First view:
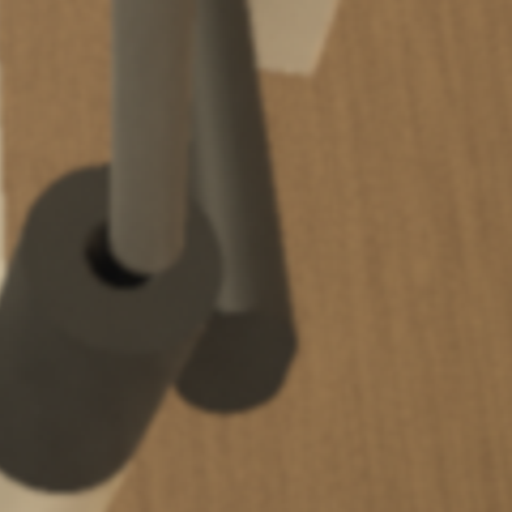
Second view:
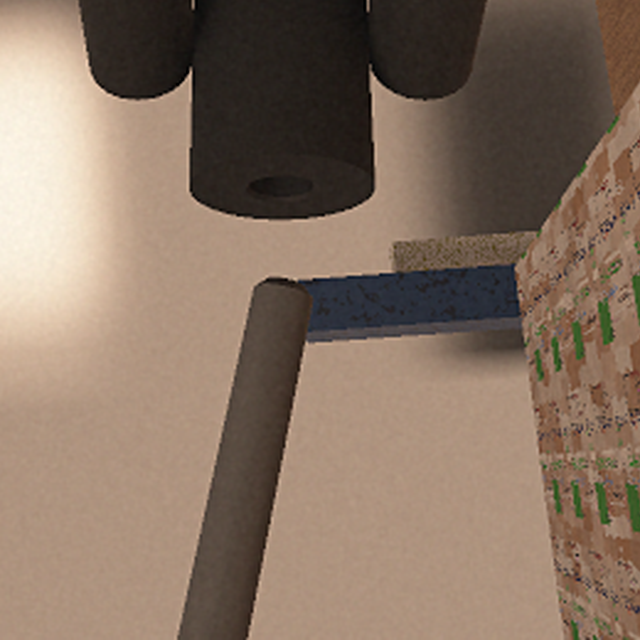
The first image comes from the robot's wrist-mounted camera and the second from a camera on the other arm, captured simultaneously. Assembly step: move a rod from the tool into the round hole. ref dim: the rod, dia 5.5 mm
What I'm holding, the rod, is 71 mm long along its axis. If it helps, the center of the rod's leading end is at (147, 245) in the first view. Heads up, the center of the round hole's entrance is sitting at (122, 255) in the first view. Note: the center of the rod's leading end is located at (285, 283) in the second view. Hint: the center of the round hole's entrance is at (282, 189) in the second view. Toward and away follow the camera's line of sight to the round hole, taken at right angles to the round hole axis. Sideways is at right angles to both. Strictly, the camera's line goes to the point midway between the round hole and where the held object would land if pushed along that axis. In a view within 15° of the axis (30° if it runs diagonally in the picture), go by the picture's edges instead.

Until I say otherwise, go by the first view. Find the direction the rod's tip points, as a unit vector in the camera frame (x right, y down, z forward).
[-0.01, 0.65, 0.76]
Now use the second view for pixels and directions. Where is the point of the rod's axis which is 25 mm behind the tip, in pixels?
(224, 581)
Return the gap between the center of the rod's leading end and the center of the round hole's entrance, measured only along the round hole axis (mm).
7.8 mm
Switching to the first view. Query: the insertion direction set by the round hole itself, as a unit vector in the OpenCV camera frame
[-0.22, 0.64, 0.73]
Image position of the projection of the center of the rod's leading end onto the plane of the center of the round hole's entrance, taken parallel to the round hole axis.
(125, 292)
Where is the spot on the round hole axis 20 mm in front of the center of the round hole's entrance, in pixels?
(180, 125)
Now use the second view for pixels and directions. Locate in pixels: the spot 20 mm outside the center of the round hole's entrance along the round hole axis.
(284, 417)
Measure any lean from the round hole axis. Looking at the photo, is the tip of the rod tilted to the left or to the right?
To the right.
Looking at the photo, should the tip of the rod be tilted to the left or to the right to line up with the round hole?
To the left.
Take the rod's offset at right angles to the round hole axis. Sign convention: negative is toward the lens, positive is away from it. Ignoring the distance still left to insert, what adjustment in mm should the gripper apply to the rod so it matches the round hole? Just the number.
-3.3
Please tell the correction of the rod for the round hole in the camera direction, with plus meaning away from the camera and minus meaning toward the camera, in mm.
-3.3 mm
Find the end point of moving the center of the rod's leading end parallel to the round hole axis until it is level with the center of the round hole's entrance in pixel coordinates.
(284, 201)
